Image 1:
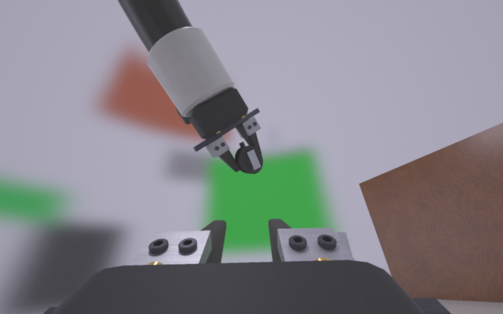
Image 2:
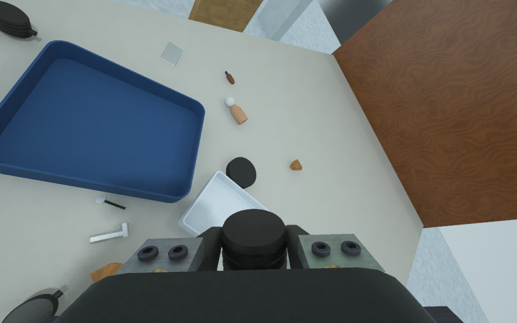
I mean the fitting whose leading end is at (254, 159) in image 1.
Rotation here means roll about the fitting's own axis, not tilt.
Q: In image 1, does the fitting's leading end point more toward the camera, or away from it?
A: toward
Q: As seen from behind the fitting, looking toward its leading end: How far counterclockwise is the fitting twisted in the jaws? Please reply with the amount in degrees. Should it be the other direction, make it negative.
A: +9.0
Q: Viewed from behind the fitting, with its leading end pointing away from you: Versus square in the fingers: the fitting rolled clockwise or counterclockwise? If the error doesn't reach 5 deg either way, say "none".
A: counterclockwise
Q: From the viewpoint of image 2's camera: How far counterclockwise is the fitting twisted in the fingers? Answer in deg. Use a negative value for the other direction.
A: +9.0
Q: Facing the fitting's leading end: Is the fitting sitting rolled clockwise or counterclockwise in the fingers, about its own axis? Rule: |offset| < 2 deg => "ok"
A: clockwise
